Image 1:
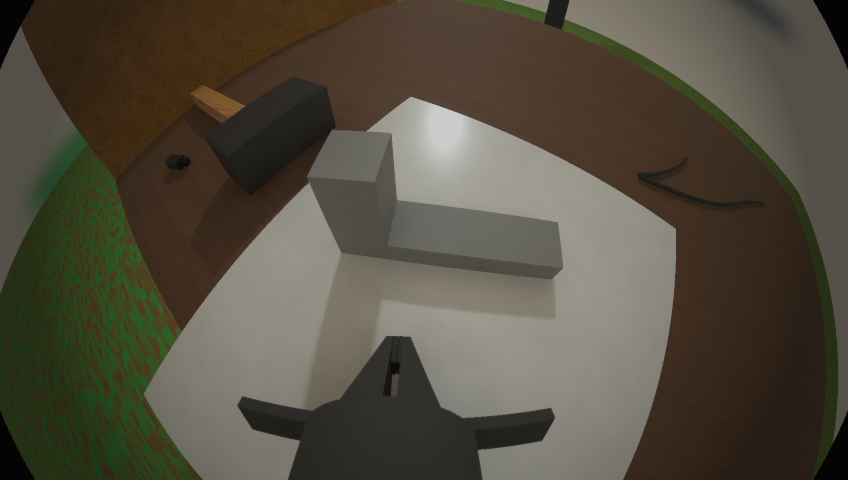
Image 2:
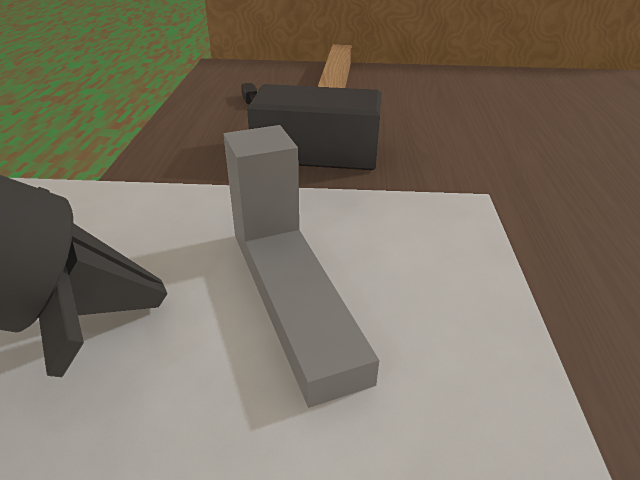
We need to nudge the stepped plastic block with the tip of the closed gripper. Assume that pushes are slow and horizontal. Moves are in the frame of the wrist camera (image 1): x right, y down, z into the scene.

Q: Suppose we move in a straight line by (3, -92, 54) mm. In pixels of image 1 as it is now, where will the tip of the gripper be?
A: (410, 182)

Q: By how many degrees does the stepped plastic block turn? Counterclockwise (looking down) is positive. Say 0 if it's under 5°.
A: -25
